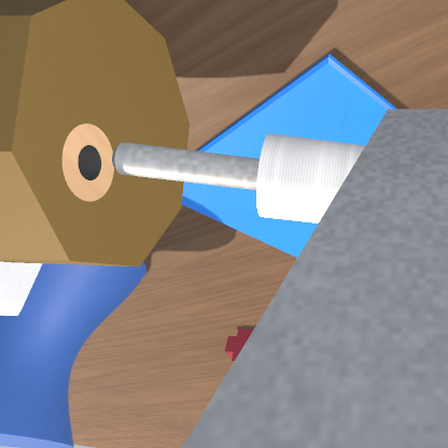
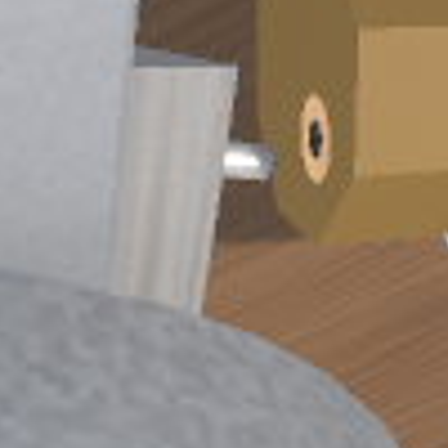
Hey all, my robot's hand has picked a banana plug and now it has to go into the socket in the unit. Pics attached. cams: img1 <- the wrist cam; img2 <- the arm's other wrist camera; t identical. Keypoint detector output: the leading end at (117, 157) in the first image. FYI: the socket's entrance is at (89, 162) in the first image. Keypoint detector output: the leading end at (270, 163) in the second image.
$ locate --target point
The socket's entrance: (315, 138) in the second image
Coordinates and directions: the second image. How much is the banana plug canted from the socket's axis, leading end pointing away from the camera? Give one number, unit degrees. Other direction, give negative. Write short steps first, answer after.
If it were straight, the banana plug would be seen about 73° from end-on
It's seen about 68° from end-on
Its rear end leans 73 - 68 = 5° toward the camera, so its leading end points away from the camera
Answer: 5

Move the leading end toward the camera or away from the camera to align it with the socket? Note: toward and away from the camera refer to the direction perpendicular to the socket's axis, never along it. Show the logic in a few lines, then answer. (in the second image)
The second image: leading end at (270, 163), socket at (315, 138)
The first image: leading end at (117, 157), socket at (89, 162)
Let g be the gap along the axis, d the offset away from the second image's camera, and s the offset downward in the second image
s ≈ 2.5 mm
In the second image it looks 5.2 mm out along the axis: 0.95 g + 0.32 d = 5.2
In the first image it looks -0.7 mm across the axis (down is positive): -1.0 d = -0.7
Solving: g = 5.2 mm, d = 0.7 mm
Answer: toward

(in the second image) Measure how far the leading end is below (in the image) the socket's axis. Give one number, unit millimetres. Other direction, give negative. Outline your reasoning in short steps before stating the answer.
Leading end at (270, 163), socket at (315, 138)
Gap along the axis ≈ 5.3 mm
Pushed straight in, it lands at (314, 160)
Its miss has a component of 22.0 px down in the image
Scale that way ≈ 8.84 px/mm
Offset = 22.0 / 8.84 = 2.5 mm
Answer: 2.5

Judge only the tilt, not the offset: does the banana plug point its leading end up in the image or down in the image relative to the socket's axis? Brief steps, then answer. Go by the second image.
Leading end at (270, 163)
10 mm back along its center line: (187, 154)
If it were straight, that would be at (184, 167)
The difference has a component of 12.5 px up in the image
At about 9.04 px/mm, that's 12.5 / 9.04 = 1.4 mm
Its rear end leans asin(1.4 / 10) = 8° that way, so its leading end points down in the image
Answer: down
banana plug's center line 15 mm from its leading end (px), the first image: (241, 172)
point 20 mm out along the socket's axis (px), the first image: (242, 166)
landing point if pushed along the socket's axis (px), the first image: (76, 156)
